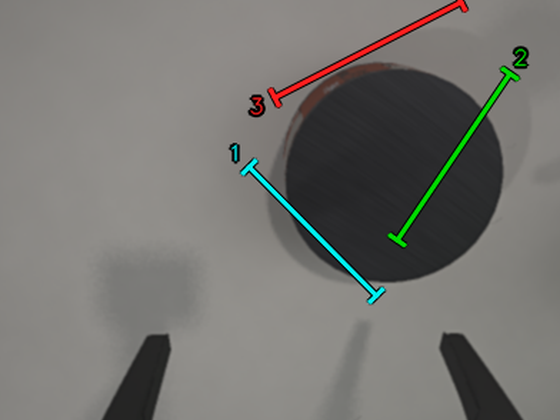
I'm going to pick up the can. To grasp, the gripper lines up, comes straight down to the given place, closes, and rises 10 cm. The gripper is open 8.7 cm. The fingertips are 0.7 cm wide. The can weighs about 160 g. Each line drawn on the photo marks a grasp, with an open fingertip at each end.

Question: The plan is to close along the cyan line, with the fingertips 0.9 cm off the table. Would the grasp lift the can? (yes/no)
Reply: no
